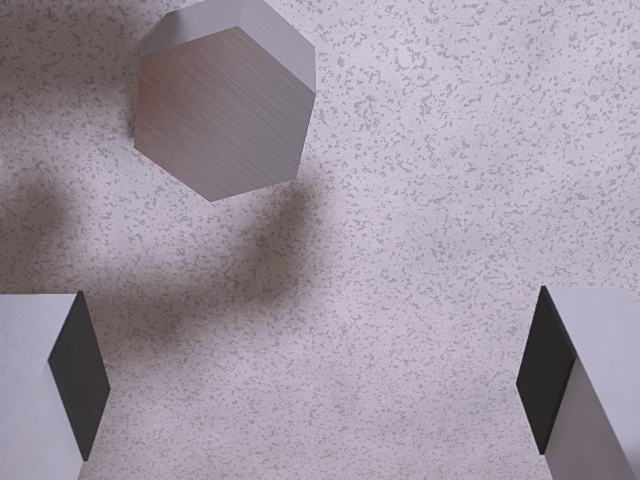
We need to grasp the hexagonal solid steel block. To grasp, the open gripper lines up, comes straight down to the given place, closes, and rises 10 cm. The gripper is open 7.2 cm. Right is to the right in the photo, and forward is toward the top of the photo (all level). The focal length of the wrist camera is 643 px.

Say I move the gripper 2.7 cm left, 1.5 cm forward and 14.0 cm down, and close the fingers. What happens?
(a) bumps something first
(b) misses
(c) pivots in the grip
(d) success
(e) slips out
e
